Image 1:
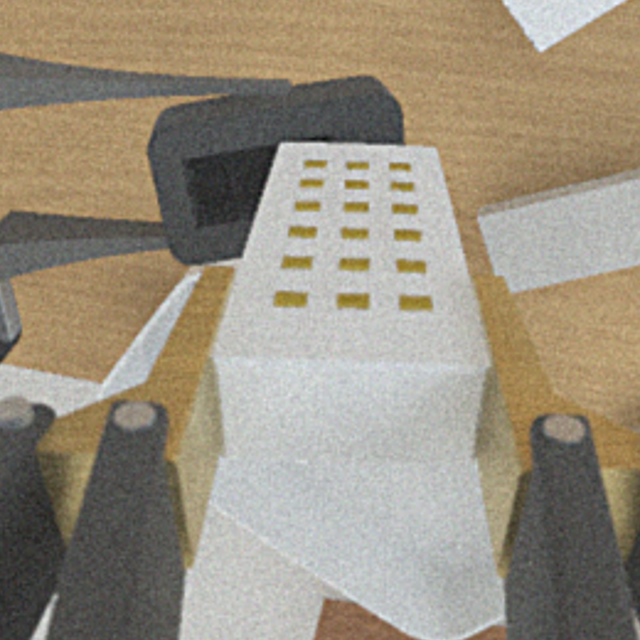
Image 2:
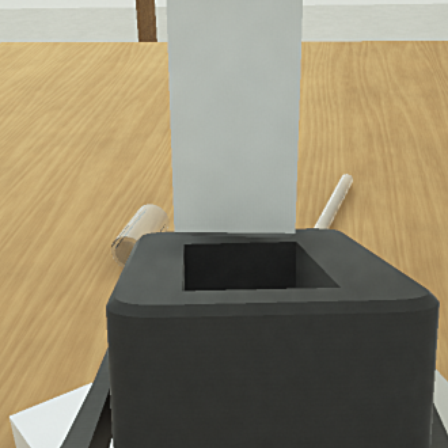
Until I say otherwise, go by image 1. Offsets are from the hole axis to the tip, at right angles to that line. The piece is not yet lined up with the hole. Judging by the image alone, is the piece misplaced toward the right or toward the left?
Toward the right
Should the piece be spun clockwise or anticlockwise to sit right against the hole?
anticlockwise
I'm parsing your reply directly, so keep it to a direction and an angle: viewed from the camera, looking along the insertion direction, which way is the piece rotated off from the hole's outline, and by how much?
clockwise 8°
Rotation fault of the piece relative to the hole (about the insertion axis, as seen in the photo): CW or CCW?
CW
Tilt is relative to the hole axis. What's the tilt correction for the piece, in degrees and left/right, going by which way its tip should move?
9° left
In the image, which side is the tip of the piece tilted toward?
Right
